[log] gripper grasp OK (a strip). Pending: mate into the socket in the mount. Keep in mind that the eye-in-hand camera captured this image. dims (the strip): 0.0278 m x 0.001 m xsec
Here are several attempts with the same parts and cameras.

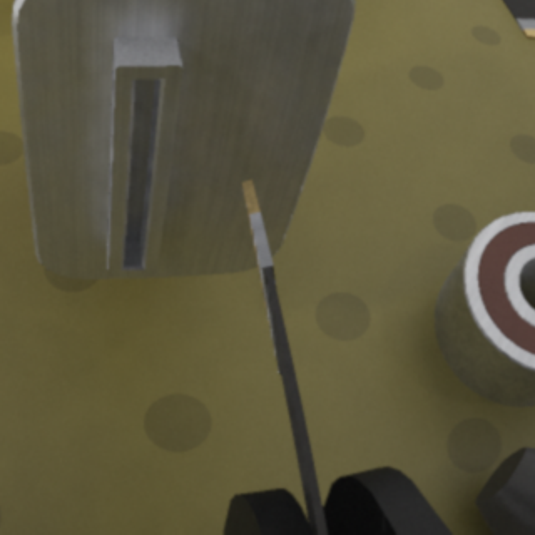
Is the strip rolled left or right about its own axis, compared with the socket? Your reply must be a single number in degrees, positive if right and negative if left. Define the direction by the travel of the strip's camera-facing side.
-16
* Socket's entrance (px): (139, 192)

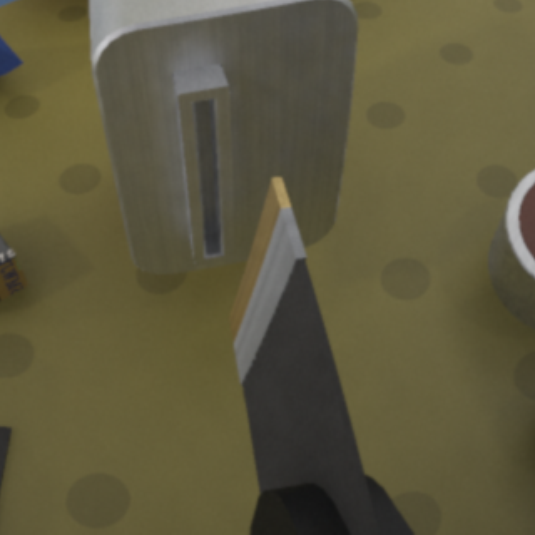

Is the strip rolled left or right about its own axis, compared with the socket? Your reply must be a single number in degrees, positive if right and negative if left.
9
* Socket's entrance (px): (210, 189)

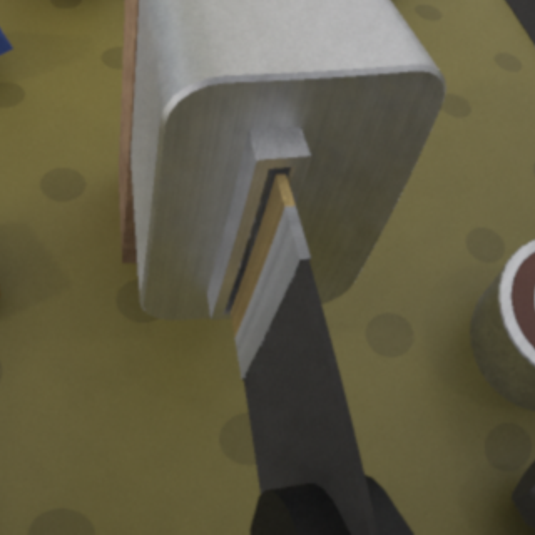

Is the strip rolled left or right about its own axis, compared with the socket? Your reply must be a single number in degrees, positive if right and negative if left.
0
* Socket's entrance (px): (254, 253)

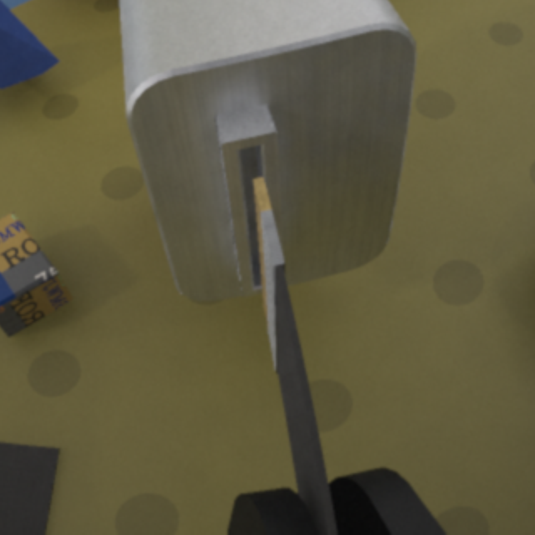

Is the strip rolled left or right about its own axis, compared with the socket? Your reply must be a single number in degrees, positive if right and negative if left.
0
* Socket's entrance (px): (257, 229)

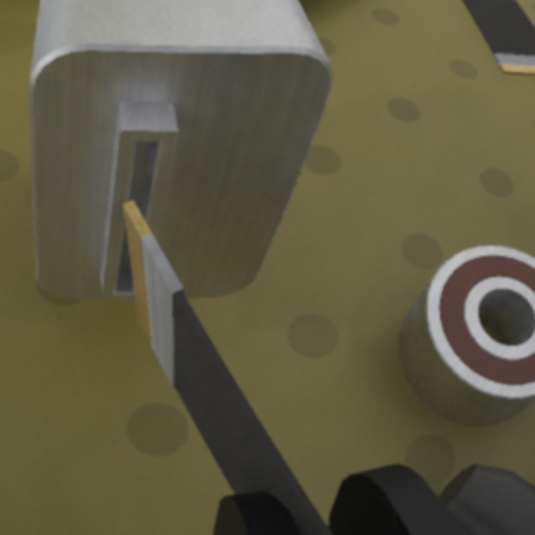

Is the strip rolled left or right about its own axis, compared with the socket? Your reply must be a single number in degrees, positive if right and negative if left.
-9
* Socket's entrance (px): (134, 230)

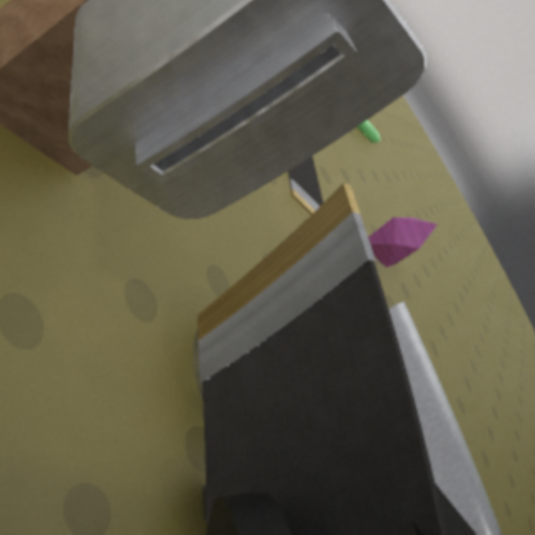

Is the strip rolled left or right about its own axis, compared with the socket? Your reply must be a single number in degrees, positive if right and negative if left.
-19
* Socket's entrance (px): (244, 115)
